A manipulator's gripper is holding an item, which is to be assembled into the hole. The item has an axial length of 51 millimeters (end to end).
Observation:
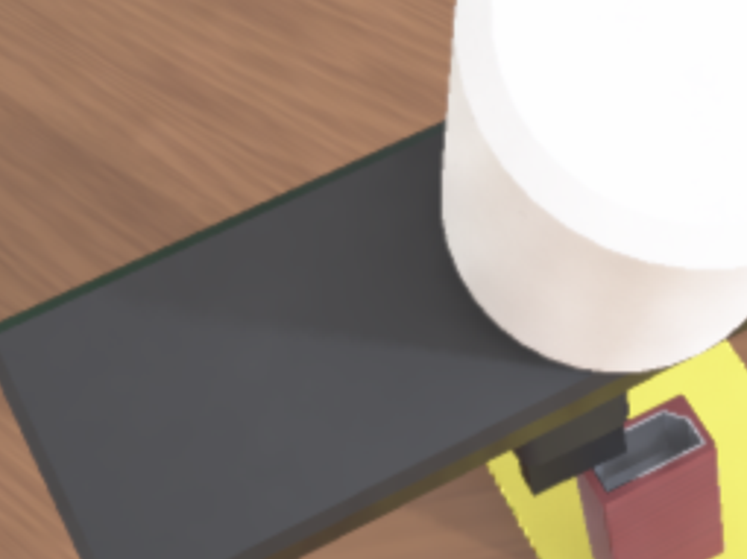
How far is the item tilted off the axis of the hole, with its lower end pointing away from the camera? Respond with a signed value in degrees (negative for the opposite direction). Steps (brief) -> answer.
If it were straight, the item would be seen about 32° from end-on
It's seen about 33° from end-on
Its rear end leans 33 - 32 = 1° away from the camera, so its lower end points towards the camera
Final answer: -1
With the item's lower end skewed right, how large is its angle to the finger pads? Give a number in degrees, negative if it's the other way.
-4
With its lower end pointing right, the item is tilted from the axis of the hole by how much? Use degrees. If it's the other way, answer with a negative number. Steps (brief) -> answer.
Lower end at [570, 457]
10 mm back along its center line: [565, 428]
If it were straight, that would be at [564, 429]
The difference has a component of 1.5 px right
At about 5.34 px/mm, that's 1.5 / 5.34 = 0.3 mm
Its rear end leans asin(0.3 / 10) = 2° that way, so its lower end points left
Final answer: -2
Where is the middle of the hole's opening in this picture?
[643, 447]
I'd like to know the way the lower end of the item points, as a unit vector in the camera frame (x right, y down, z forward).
[0.03, 0.65, 0.76]
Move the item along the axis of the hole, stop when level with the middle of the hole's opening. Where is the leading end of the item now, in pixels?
[570, 458]
